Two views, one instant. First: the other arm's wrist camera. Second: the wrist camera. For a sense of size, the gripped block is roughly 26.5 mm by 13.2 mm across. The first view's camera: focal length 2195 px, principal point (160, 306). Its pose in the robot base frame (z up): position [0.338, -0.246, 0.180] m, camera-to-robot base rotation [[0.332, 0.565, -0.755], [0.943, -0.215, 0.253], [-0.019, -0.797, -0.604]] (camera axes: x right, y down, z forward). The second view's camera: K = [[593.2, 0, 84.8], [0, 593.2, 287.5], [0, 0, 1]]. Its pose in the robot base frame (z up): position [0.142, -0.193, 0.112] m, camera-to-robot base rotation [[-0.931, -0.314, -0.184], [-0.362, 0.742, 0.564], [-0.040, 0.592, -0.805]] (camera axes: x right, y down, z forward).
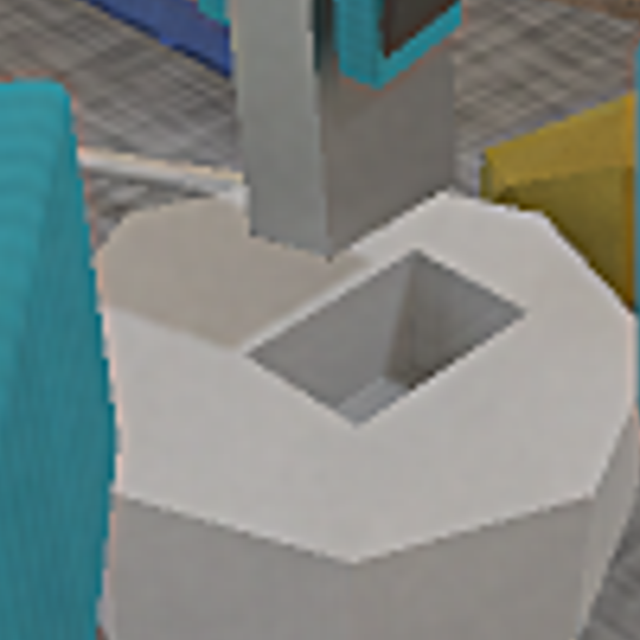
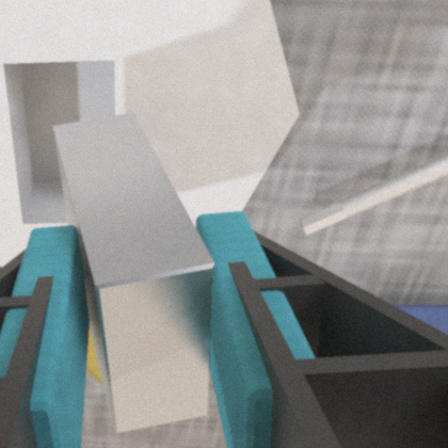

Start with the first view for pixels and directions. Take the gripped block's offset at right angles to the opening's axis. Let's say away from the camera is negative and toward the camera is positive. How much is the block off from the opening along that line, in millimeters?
-6 mm
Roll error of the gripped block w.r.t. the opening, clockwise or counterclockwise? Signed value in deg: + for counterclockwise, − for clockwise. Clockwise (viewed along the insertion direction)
4
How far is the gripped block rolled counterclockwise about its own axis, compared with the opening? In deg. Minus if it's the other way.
4
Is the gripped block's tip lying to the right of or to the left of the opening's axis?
Left
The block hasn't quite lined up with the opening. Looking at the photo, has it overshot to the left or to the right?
It has overshot to the left.
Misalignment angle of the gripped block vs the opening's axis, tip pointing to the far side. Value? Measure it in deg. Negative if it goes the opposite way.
-10
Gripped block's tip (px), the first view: (355, 210)
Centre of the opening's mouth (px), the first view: (388, 333)
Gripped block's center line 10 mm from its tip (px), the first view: (350, 138)
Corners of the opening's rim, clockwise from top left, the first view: (243, 354), (415, 249), (529, 312), (357, 426)
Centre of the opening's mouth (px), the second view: (64, 149)
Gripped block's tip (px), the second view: (100, 189)
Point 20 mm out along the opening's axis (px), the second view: (56, 196)
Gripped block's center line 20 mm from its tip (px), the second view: (123, 255)
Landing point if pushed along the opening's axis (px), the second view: (102, 153)
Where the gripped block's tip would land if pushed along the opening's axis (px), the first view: (351, 306)
